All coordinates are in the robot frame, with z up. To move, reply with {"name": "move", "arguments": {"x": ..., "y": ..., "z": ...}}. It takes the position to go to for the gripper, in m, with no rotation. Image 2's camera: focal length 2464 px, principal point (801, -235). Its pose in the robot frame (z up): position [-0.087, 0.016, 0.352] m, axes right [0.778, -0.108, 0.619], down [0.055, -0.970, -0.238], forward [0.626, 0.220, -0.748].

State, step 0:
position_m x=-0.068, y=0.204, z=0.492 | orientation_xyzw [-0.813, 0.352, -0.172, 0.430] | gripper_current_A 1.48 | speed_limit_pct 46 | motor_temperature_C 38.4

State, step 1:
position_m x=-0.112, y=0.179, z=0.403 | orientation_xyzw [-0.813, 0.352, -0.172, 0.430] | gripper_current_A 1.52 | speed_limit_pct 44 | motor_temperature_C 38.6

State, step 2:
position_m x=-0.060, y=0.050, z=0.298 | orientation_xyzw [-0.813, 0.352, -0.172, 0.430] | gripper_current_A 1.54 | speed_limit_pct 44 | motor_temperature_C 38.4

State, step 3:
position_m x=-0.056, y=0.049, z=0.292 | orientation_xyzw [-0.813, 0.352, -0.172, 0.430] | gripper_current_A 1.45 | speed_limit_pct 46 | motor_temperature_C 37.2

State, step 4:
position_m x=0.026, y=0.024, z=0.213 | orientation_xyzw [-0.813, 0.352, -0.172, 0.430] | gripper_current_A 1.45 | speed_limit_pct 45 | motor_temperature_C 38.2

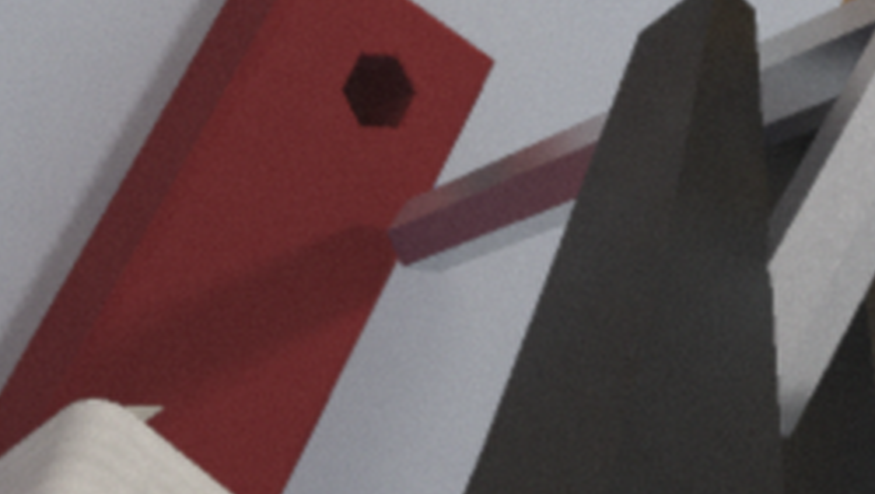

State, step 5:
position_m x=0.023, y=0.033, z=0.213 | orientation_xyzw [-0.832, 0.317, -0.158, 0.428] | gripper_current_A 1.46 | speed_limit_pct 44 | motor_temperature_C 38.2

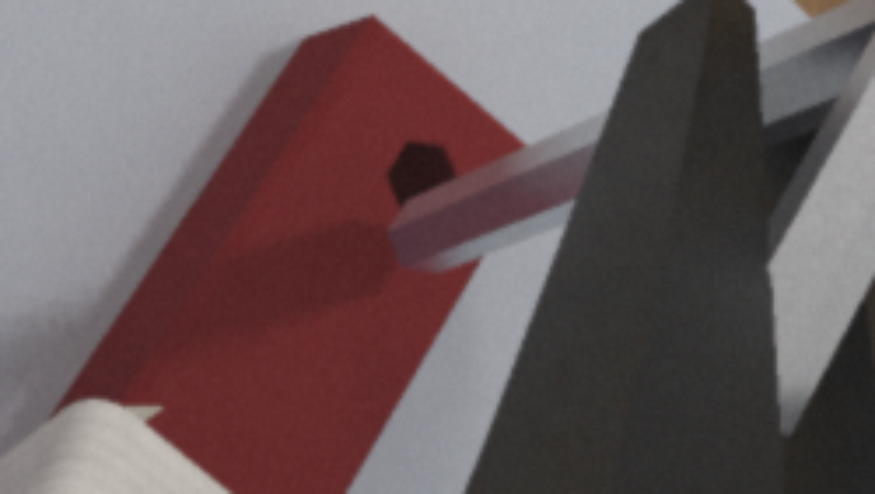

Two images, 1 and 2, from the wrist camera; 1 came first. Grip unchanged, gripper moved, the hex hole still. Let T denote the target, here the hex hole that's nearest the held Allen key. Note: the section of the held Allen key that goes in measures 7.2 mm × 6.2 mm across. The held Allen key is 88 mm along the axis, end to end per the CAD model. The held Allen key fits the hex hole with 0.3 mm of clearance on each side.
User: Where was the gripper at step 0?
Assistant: x=-0.068, y=0.204, z=0.492
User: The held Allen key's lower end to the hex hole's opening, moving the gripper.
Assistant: {"name": "move", "arguments": {"x": 0.027, "y": 0.039, "z": 0.207}}
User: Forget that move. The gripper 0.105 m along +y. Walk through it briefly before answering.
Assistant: Now at x=0.023, y=0.033, z=0.213
Move by x=0.000, y=0.105, z=0.000
x: 0.023 + 0.000 = 0.023
y: 0.033 + 0.105 = 0.138
z: 0.213 + 0.000 = 0.213
Answer: {"name": "move", "arguments": {"x": 0.023, "y": 0.138, "z": 0.213}}
